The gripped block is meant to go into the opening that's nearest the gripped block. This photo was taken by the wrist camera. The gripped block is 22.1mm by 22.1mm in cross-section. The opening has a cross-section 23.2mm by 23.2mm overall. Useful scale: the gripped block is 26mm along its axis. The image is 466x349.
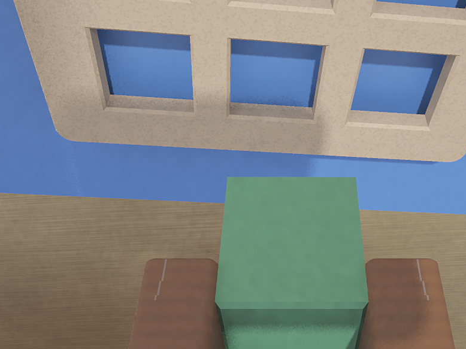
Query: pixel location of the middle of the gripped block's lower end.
(291, 214)
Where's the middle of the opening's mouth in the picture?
(275, 84)
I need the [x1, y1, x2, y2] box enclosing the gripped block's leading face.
[232, 176, 350, 246]
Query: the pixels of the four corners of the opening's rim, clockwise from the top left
(230, 40), (326, 48), (313, 121), (229, 116)
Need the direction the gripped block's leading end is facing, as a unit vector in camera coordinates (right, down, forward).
[0.00, -0.79, 0.62]
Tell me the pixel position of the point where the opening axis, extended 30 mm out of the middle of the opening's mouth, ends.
(275, 168)
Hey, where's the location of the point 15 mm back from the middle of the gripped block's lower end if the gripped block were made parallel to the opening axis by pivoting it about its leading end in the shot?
(293, 282)
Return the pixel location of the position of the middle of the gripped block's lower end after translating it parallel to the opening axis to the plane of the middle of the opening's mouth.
(286, 57)
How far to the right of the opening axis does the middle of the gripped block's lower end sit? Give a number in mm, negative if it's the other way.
3.0
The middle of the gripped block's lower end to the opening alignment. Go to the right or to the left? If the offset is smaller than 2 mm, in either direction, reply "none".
left
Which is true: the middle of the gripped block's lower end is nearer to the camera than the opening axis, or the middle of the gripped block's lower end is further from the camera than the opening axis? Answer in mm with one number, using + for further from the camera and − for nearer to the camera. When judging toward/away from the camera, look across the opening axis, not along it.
-7.8
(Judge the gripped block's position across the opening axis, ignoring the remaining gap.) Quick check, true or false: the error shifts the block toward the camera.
True
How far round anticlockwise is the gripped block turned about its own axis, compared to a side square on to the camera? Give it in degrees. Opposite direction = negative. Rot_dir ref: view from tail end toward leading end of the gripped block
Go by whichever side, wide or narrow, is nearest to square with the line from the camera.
0
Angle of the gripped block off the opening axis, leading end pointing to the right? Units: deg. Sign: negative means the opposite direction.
1
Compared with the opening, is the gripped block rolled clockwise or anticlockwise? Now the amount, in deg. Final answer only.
6° anticlockwise
